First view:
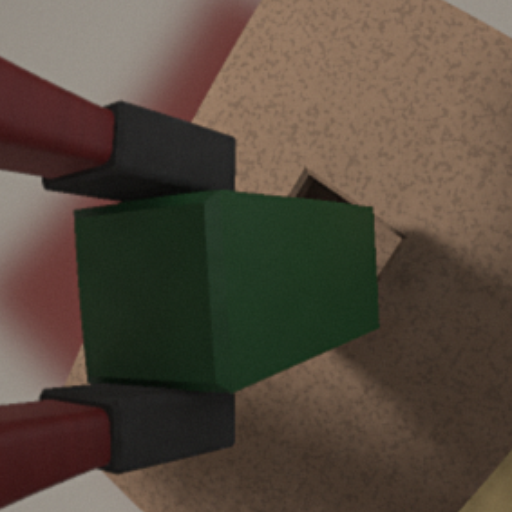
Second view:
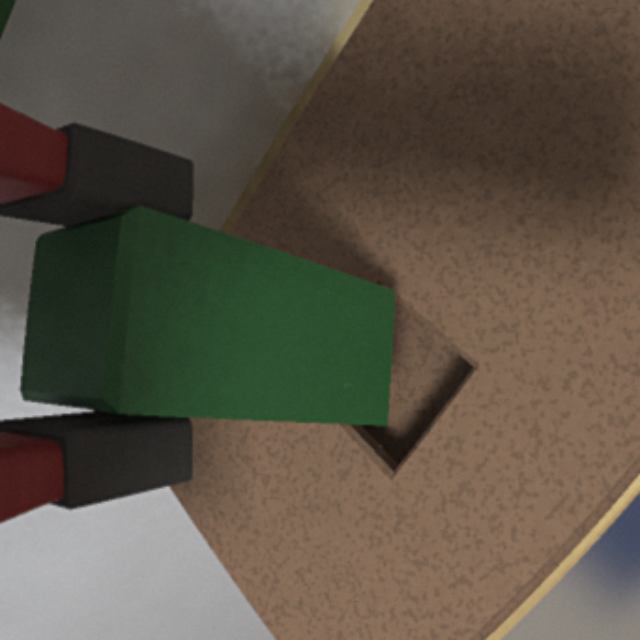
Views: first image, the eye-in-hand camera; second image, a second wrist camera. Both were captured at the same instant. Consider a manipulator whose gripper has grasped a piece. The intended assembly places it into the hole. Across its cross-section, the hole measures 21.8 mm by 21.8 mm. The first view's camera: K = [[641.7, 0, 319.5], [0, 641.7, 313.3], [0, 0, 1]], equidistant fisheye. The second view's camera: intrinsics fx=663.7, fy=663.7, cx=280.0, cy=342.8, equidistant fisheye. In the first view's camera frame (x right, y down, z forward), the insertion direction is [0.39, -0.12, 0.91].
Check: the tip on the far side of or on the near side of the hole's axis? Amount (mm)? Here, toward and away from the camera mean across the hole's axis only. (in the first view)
near side, 3.4 mm
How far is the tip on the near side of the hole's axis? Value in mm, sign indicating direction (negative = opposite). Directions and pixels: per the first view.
3.4
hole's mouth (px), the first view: (321, 254)
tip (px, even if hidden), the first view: (323, 269)
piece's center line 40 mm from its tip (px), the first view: (191, 288)
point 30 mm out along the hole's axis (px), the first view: (240, 261)
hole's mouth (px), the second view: (385, 378)
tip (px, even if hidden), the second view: (341, 358)
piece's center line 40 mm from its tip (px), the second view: (137, 323)
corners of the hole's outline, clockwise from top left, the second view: (380, 287), (471, 366), (390, 472), (312, 388)
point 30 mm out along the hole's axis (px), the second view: (263, 360)
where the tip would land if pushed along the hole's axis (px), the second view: (368, 362)
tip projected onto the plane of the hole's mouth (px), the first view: (340, 267)
